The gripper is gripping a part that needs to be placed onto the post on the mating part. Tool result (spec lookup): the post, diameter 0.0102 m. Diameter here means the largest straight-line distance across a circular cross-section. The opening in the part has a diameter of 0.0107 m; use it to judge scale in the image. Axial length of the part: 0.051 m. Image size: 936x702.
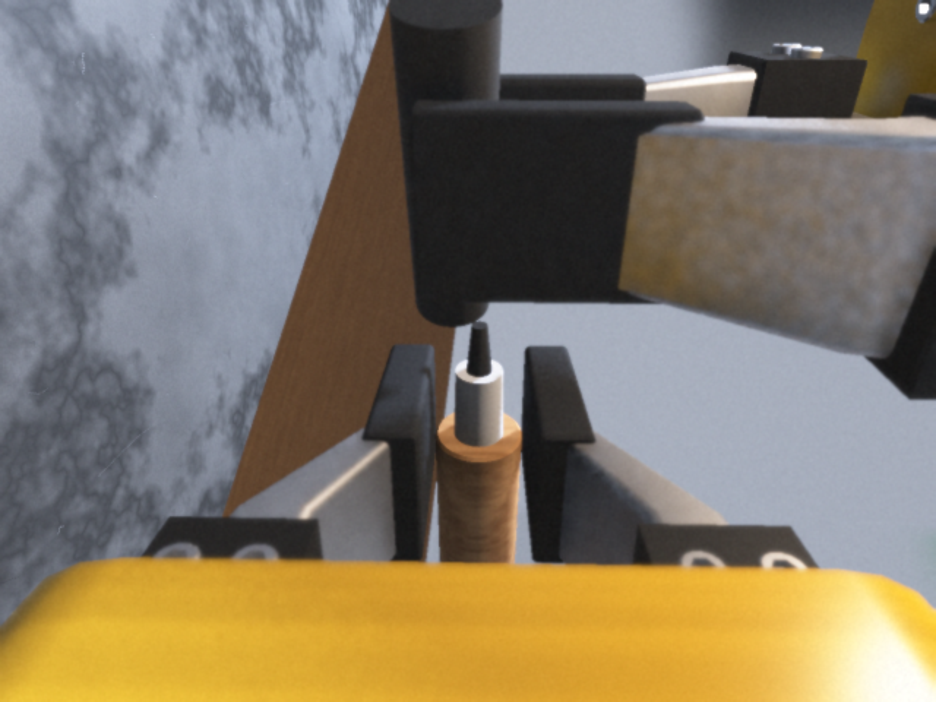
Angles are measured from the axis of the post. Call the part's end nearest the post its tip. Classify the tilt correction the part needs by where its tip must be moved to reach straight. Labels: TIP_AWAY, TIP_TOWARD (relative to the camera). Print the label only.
TIP_TOWARD

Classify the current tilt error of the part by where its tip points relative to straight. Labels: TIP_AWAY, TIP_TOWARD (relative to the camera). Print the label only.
TIP_AWAY

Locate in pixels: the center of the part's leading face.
[452, 300]

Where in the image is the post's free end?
[479, 325]

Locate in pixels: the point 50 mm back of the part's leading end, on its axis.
[445, 8]

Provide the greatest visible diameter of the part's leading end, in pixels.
74 px

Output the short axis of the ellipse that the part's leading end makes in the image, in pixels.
53 px

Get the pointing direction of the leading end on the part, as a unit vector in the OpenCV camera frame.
[-0.01, 0.63, 0.78]

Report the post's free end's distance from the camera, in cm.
11.4 cm

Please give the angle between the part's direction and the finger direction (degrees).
89.4°

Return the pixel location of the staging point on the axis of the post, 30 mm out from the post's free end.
[481, 160]

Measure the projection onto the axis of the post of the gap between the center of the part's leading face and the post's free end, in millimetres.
5 mm

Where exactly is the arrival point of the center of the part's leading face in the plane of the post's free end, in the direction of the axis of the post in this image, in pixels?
[452, 324]
